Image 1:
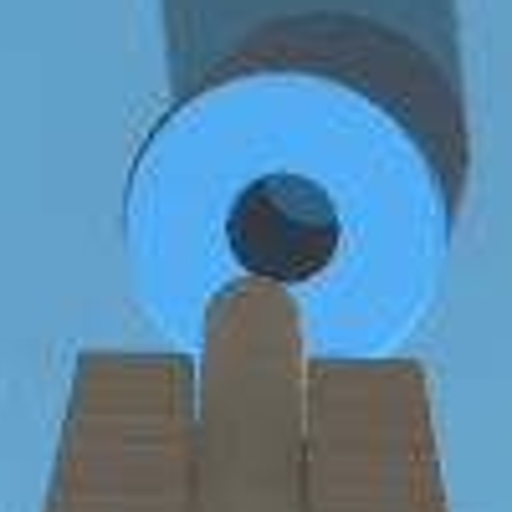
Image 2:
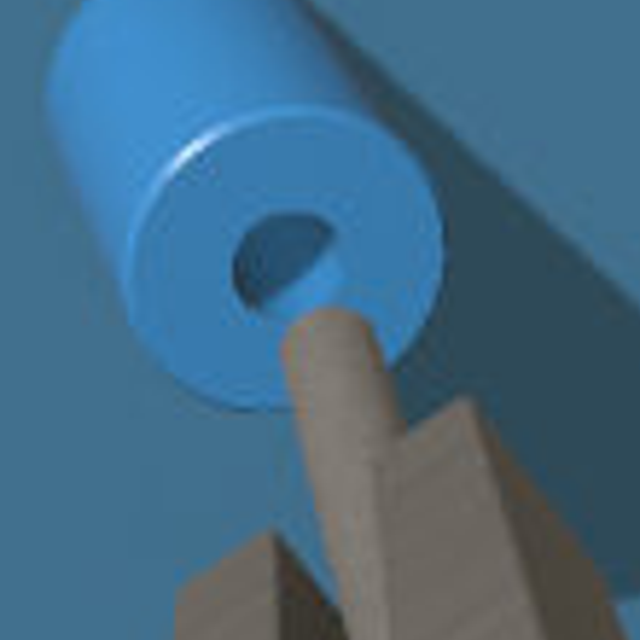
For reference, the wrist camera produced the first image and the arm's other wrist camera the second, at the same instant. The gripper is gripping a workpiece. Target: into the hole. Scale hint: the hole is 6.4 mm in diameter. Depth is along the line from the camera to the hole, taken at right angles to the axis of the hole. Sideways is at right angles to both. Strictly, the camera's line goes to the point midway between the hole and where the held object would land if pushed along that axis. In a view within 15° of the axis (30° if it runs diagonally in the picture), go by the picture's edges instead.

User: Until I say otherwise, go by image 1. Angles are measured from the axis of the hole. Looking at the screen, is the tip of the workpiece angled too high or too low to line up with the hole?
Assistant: Too high
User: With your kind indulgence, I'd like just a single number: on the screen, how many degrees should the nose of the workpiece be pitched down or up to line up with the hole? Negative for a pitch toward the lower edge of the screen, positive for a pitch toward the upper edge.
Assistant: -3°
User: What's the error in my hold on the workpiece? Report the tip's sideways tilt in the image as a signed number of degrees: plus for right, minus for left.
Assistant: -6°
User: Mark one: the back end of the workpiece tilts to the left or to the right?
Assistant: right
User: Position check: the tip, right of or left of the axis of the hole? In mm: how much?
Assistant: 0.2 mm left
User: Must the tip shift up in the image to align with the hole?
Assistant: Yes
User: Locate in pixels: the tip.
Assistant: (252,322)
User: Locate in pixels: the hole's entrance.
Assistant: (283,228)
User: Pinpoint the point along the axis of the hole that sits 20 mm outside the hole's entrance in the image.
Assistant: (243,296)
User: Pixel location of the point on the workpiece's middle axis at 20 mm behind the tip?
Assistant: (249,429)
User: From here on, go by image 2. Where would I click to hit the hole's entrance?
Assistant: (288,265)
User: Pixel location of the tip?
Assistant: (329,351)
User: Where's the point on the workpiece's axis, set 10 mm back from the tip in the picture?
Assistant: (355,446)
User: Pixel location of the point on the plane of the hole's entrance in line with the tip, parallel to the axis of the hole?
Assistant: (265,234)
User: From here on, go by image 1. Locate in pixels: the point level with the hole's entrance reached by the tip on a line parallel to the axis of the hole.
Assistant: (280,270)
